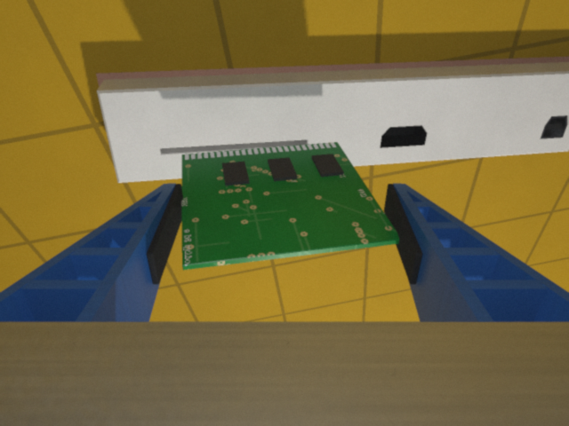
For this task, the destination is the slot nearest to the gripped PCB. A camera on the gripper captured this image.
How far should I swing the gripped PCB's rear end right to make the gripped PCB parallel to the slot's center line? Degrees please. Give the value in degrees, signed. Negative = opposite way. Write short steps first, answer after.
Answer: Leading end at (261, 149)
50 mm back along its center line: (293, 244)
If it were straight, that would be at (287, 238)
The difference has a component of 4.2 px right
At about 4.24 px/mm, that's 4.2 / 4.24 = 1.0 mm
Its rear end leans asin(1.0 / 50) = 1° that way, so its leading end points left
=> -1
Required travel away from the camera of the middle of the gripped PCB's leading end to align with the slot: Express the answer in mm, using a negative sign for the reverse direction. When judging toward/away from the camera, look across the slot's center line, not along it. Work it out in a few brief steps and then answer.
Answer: Leading end at (261, 149), slot at (235, 146)
Gap along the axis ≈ 11.7 mm
Pushed straight in, it lands at (257, 136)
Its miss has a component of 5.7 px toward the camera
Scale that way ≈ 2.63 px/mm
Offset = 5.7 / 2.63 = 2.2 mm
=> 2.2
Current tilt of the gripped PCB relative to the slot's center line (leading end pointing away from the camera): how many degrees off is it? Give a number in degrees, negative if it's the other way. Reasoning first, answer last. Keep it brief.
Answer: If it were straight, the gripped PCB would be seen about 25° from end-on
It's seen about 28° from end-on
Its rear end leans 28 - 25 = 3° away from the camera, so its leading end points toward the camera
=> -3
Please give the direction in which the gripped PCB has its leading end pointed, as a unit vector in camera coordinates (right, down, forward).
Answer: [-0.19, -0.57, 0.80]
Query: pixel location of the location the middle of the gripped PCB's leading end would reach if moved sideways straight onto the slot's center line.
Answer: (238, 161)
